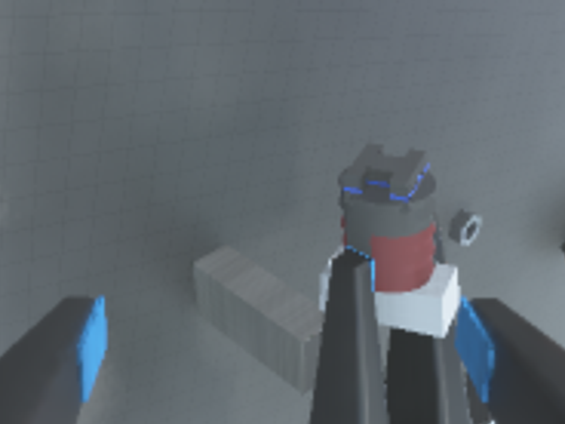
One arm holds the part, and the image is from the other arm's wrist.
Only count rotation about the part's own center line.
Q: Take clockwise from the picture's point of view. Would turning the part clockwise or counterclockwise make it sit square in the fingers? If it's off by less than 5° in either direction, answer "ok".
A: clockwise
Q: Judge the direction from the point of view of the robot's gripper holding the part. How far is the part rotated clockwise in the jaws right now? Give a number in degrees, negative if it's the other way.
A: 20
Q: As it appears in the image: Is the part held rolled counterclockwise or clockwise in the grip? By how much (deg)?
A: counterclockwise, 20°
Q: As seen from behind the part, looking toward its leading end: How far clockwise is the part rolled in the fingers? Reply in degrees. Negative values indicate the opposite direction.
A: 20
